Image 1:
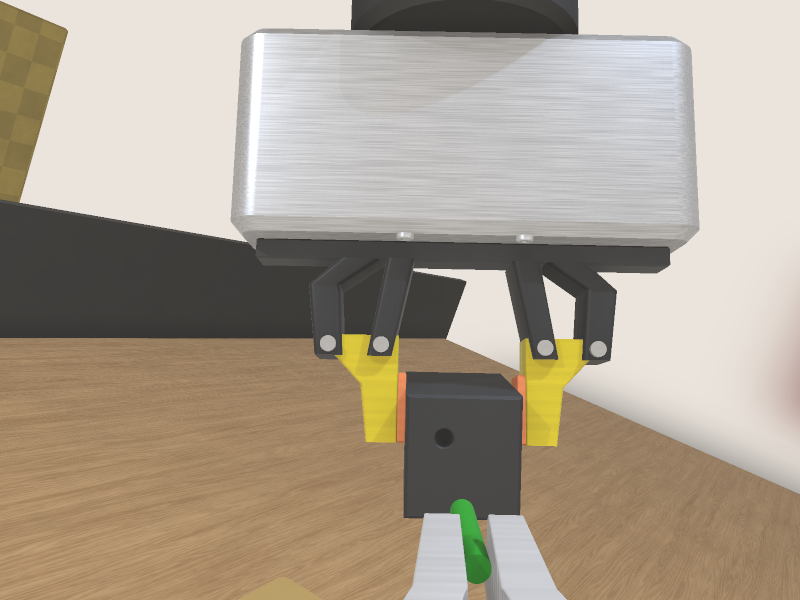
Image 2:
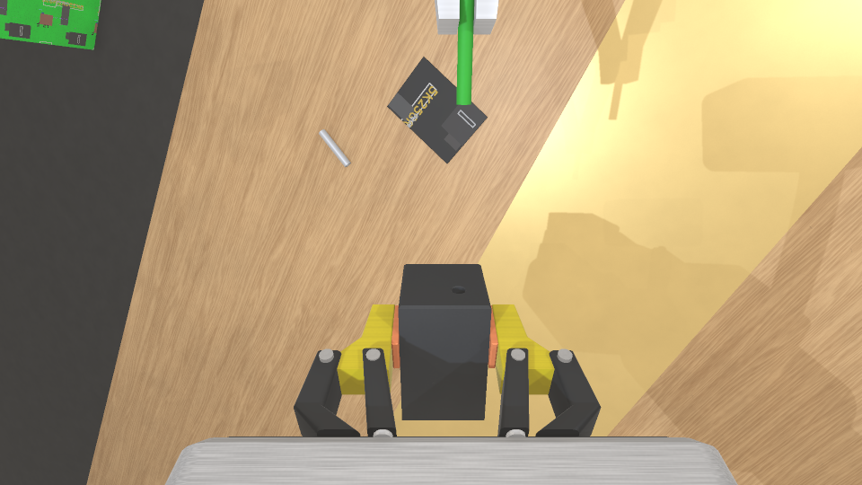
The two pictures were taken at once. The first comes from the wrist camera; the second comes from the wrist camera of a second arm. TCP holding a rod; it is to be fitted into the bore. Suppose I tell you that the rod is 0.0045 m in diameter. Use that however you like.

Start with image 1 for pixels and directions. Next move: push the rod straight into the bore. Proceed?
Yes. It's lined up and straight, so guide it straight in.
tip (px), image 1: (461, 510)
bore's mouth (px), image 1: (444, 438)
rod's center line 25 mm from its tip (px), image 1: (474, 559)
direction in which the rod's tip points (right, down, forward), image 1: [0.00, -0.02, 1.00]
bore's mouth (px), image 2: (458, 289)
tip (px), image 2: (463, 104)
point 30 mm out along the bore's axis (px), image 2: (460, 211)
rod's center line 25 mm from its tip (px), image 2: (466, 11)
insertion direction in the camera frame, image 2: [0.00, 0.92, 0.39]
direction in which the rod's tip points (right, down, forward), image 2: [0.00, 0.92, 0.39]
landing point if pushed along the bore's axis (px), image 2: (458, 289)
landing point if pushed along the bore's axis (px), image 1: (444, 439)
